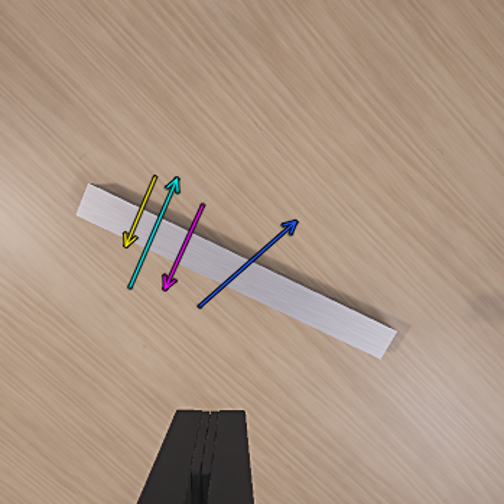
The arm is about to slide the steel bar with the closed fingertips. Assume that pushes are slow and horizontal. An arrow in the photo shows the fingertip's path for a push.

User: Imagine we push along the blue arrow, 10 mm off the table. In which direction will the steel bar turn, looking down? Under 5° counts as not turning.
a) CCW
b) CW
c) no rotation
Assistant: b
